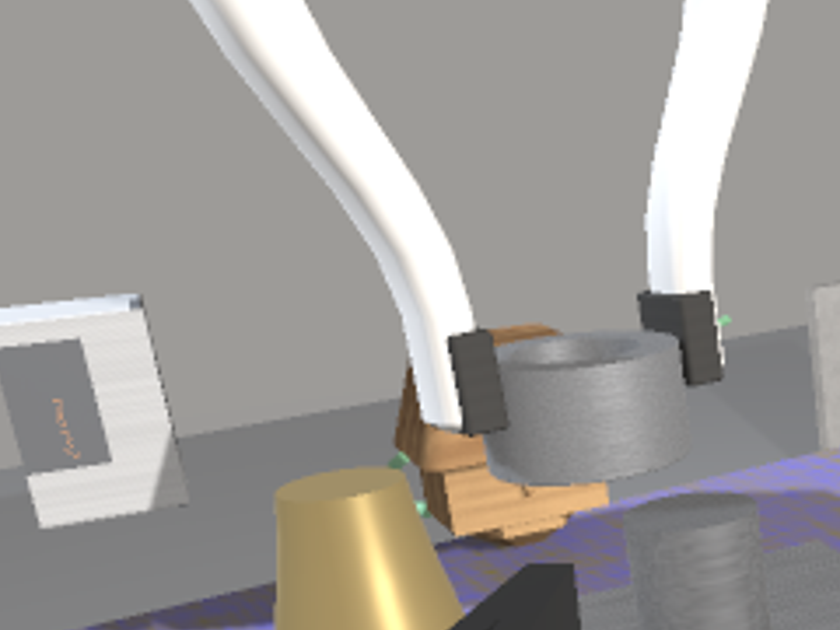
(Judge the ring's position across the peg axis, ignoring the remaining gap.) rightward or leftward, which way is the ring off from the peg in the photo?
leftward
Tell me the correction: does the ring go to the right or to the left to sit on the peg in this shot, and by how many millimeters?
To the right, 14 millimeters
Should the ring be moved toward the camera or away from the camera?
toward the camera
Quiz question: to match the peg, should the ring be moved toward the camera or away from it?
Toward it
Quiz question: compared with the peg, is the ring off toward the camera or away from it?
Away from it
